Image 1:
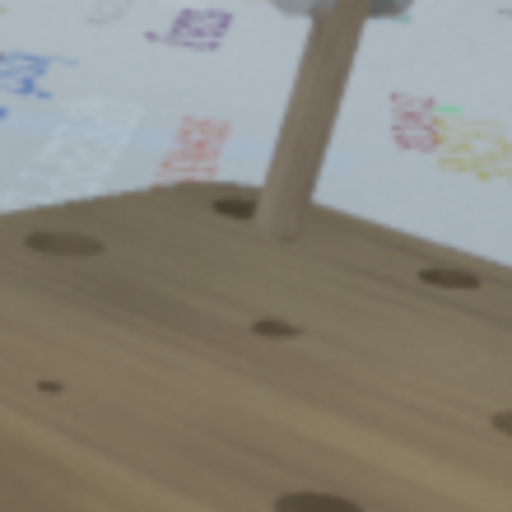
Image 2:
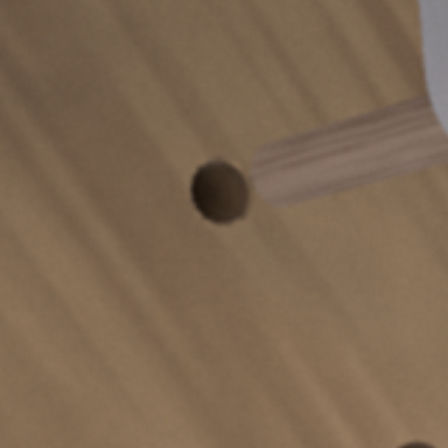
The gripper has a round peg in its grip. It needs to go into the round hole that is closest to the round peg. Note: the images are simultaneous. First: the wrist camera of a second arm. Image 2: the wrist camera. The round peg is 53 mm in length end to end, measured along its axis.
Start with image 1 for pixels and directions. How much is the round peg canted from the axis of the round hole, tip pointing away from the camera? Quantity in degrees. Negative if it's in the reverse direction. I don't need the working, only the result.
-6

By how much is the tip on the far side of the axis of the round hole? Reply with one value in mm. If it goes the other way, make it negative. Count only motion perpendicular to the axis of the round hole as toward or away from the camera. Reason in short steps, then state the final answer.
Image 1: tip at x=274, y=233, round hole at x=275, y=327
Image 2: tip at x=273, y=176, round hole at x=222, y=191
Let g be the gap along the axis, d the offset away from image 1's camera, and s the offset to the right in image 1
s ≈ -1.3 mm
In image 1 it looks 9.9 mm out along the axis: 0.95 g + 0.32 d = 9.9
In image 2 it looks 0.0 mm across the axis (down is positive): -0.83 d + 0.56 s = 0.0
Solving: g = 10.7 mm, d = -0.9 mm
=> -0.9

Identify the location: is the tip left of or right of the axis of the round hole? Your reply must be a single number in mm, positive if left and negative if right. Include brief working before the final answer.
Tip at x=274, y=233, round hole at x=275, y=327
Gap along the axis ≈ 10.8 mm
Pushed straight in, it lands at x=262, y=328
Its miss has a component of 12.3 px left
Scale that way ≈ 9.25 px/mm
Offset = 12.3 / 9.25 = 1.3 mm
=> 1.3

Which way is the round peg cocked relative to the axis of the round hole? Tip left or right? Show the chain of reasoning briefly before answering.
Tip at x=274, y=233
20 mm back along its center line: x=329, y=52
If it were straight, that would be at x=297, y=49
The difference has a component of 32.1 px right
At about 9.56 px/mm, that's 32.1 / 9.56 = 3.4 mm
Its tail end leans asin(3.4 / 20) = 10° that way, so its tip points left
=> left
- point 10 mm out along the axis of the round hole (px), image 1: x=286, y=239
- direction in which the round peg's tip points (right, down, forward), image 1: [-0.27, 0.96, 0.11]
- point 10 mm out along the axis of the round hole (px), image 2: x=284, y=173
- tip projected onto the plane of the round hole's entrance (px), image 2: x=206, y=196
